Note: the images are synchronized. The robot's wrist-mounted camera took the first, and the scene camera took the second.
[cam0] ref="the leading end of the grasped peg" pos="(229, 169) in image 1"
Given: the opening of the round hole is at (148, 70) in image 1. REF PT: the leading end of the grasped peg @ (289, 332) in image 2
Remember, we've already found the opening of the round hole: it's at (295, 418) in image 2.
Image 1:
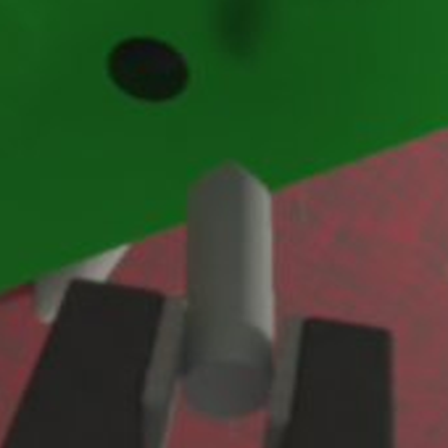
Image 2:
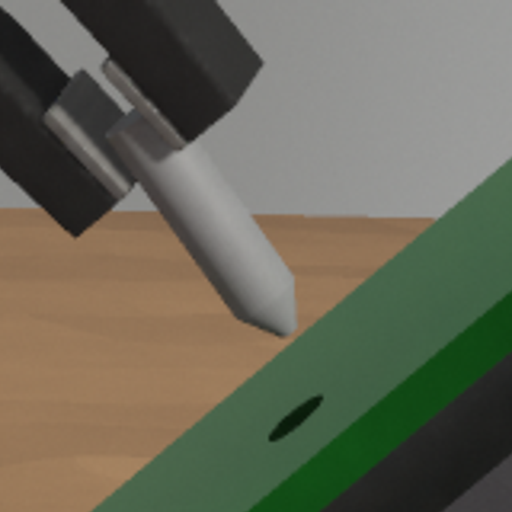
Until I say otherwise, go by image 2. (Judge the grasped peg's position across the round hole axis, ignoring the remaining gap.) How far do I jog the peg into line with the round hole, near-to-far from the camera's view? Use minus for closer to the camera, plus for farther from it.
+9 mm
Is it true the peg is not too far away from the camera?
Yes
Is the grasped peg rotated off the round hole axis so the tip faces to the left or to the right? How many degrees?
Left, 3 degrees
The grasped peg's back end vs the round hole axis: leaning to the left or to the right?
Right
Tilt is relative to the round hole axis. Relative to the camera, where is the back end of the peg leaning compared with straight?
Toward the camera
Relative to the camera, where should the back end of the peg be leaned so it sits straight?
Away from the camera
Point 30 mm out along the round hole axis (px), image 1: (119, 239)
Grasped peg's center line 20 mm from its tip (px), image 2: (202, 210)
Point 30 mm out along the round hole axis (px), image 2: (159, 247)
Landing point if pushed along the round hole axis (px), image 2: (342, 399)
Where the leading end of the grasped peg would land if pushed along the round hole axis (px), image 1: (235, 108)
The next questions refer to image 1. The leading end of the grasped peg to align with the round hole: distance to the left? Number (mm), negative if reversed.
11
